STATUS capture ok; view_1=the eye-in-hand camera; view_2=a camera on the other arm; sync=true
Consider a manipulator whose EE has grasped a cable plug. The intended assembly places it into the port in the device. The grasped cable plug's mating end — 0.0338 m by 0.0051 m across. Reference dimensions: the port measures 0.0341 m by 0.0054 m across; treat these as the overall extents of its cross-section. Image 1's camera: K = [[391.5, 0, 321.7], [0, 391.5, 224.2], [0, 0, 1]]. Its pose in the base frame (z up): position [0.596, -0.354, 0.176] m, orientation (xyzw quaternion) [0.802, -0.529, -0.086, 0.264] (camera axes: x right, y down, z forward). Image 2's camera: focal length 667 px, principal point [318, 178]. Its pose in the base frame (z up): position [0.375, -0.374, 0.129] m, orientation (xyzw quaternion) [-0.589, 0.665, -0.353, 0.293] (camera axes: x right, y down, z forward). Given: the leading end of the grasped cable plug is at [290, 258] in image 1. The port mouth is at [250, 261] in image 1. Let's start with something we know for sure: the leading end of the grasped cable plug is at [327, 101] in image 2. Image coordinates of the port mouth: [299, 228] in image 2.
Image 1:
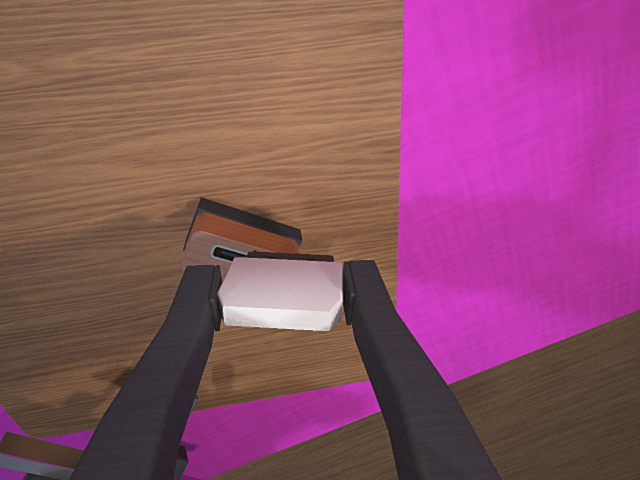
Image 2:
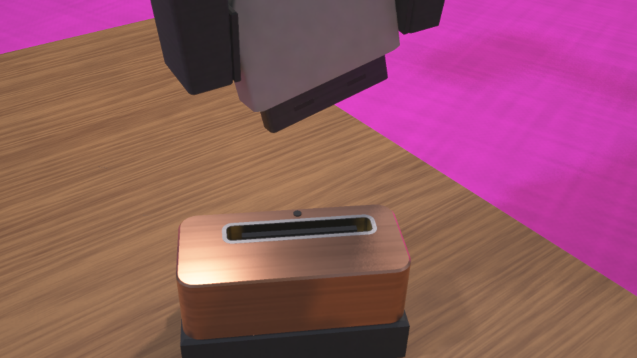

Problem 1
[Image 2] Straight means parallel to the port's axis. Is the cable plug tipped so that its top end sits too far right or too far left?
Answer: left
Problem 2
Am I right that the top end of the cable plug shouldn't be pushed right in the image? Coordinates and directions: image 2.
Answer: No
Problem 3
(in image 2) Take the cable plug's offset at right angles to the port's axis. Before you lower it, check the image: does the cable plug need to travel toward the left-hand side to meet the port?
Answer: Yes
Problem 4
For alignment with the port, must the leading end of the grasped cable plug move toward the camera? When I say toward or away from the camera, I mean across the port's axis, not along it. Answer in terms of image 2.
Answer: yes
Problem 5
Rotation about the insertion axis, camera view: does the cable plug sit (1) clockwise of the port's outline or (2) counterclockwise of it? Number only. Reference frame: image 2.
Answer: 2
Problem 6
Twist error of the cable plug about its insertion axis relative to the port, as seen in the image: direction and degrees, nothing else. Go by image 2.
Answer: counterclockwise 24°
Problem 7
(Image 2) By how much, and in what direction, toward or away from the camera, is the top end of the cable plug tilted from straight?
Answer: 2° toward the camera
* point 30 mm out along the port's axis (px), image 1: [249, 307]
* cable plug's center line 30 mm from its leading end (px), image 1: [279, 306]
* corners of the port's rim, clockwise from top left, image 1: [215, 246], [287, 266], [283, 275], [211, 255]
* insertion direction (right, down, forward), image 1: [-0.14, -0.52, 0.85]
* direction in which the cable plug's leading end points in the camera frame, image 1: [0.05, -0.44, 0.90]
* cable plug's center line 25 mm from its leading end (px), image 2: [308, 5]
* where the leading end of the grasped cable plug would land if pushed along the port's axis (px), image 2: [325, 174]
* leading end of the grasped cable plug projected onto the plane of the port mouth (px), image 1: [287, 229]
